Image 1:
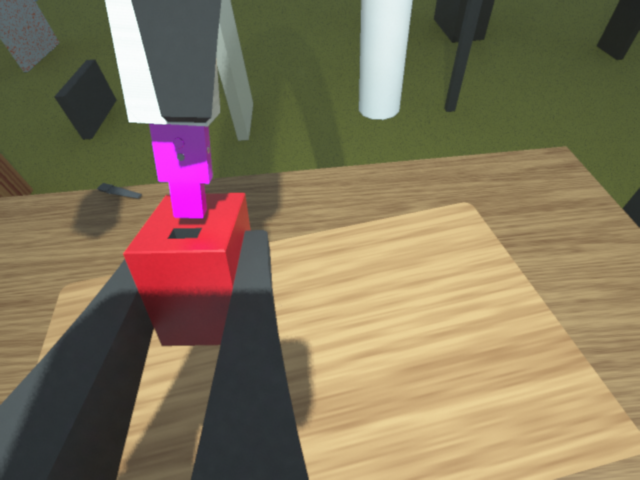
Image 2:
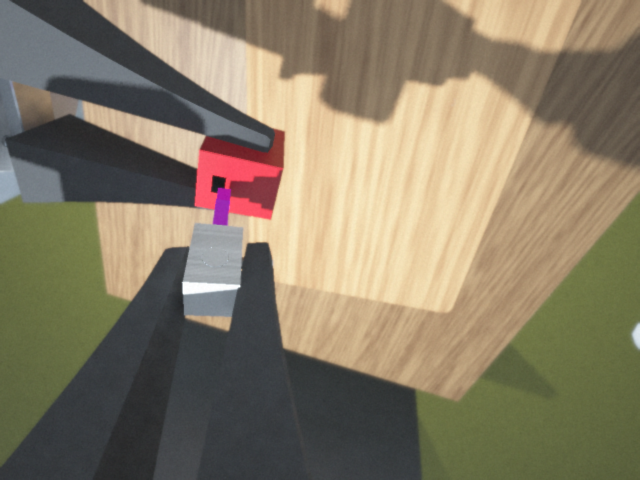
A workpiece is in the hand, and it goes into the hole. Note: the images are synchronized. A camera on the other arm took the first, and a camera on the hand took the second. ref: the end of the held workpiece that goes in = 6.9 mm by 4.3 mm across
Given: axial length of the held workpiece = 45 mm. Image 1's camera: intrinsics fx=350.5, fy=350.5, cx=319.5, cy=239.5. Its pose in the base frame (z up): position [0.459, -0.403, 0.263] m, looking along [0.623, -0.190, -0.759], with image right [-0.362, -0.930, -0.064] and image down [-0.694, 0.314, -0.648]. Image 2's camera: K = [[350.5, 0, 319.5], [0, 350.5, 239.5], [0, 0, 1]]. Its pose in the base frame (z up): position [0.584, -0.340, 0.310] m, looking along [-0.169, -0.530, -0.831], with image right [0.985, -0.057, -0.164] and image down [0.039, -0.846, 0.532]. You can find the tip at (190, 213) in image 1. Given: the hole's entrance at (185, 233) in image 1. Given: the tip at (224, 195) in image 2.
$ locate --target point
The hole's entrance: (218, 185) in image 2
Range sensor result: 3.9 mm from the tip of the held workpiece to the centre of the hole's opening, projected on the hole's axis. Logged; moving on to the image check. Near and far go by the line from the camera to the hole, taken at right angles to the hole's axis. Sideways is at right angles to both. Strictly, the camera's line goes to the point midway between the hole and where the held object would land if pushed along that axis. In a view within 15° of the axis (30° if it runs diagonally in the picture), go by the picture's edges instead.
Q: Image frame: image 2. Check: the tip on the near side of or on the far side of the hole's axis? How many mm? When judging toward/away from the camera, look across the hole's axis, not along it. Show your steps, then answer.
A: Image 2: tip at (224, 195), hole at (218, 185)
Image 1: tip at (190, 213), hole at (185, 233)
Let g be the gap along the axis, d the offset away from image 2's camera, and s the offset to the right in image 2
s ≈ 2.9 mm
In image 2 it looks 3.0 mm out along the axis: 0.54 g + 0.84 d - 0.02 s = 3.0
In image 1 it looks 4.3 mm out along the axis: 0.86 g - 0.27 d + 0.44 s = 4.3
Solving: g = 3.9 mm, d = 1.1 mm
So: 1.1 mm to the far side
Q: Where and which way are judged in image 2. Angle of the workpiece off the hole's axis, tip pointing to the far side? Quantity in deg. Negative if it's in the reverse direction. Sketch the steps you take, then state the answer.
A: Tip at (224, 195)
30 mm back along its center line: (216, 258)
If it were straight, that would be at (209, 251)
The difference has a component of 5.6 px to the far side
At about 2.47 px/mm, that's 5.6 / 2.47 = 2.3 mm
Its rear end leans asin(2.3 / 30) = 4° that way, so its tip points to the near side
So: -4
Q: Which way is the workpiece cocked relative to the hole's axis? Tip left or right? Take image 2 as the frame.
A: Left
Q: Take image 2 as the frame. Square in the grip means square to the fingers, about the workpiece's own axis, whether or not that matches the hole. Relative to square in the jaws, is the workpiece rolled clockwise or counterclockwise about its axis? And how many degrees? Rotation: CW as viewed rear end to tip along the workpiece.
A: 17 degrees clockwise
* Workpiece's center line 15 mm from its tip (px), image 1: (183, 154)
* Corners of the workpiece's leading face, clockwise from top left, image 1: (179, 209), (206, 210), (203, 218), (174, 217)
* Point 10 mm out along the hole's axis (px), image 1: (175, 197)
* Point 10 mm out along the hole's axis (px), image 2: (213, 200)
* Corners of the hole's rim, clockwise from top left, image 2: (212, 174), (226, 177), (224, 194), (210, 192)
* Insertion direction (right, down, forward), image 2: [-0.06, -0.64, 0.77]
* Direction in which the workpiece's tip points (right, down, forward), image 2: [-0.11, -0.71, 0.69]
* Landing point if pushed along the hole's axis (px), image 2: (225, 190)
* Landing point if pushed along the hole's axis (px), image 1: (194, 227)
